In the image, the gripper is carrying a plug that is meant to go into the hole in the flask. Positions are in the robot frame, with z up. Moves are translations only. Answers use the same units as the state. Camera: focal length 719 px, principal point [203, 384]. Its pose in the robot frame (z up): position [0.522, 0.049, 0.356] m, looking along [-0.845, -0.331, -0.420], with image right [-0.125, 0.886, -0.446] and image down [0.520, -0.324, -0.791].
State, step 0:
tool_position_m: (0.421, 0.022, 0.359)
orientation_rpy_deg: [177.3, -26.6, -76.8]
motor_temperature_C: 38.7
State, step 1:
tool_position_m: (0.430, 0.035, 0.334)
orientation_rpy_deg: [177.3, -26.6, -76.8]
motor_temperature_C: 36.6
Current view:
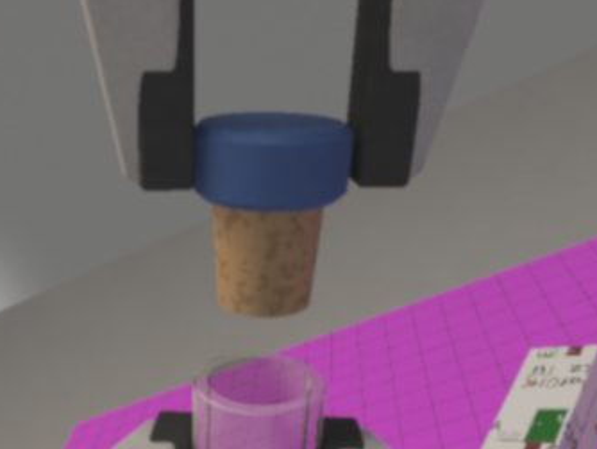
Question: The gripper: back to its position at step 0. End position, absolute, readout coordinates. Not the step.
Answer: (0.421, 0.022, 0.359)

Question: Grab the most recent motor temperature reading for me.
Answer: 36.6 C

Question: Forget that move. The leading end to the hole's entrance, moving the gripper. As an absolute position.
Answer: (0.431, 0.029, 0.323)
